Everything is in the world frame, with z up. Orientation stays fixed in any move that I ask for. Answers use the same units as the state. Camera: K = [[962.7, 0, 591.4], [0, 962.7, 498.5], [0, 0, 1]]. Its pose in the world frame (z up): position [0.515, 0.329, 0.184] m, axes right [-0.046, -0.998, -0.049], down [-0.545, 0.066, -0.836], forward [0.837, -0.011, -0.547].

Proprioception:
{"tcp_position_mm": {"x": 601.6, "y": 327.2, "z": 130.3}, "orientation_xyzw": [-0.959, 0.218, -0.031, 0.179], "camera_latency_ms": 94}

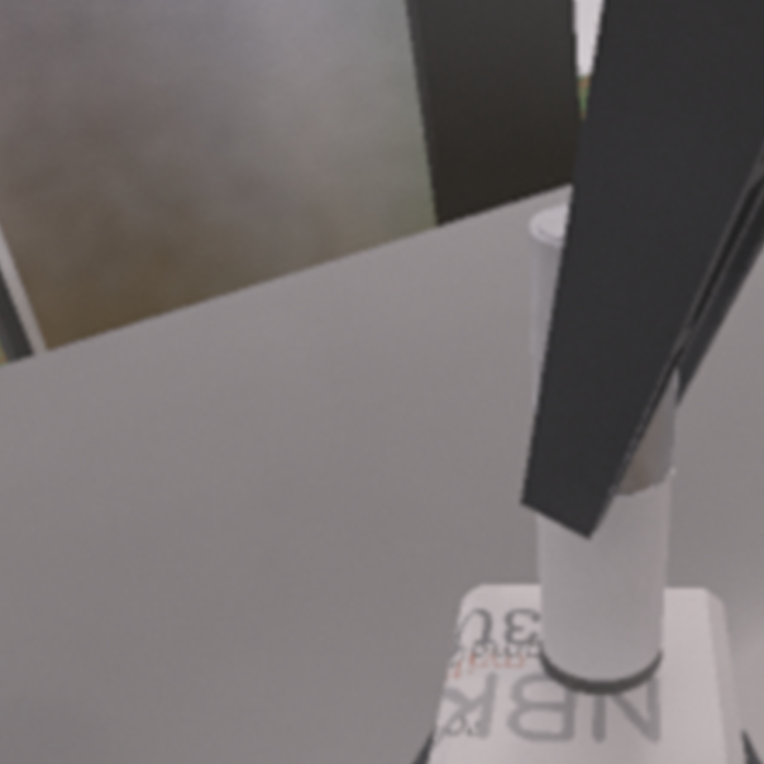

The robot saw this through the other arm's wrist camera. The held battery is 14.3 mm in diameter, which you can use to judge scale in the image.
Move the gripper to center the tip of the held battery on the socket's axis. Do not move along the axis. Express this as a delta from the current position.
{"x": 0.0, "y": 0.1, "z": 0.0}
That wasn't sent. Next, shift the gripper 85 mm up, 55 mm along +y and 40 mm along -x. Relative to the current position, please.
{"x": -40.0, "y": 55.0, "z": 85.0}
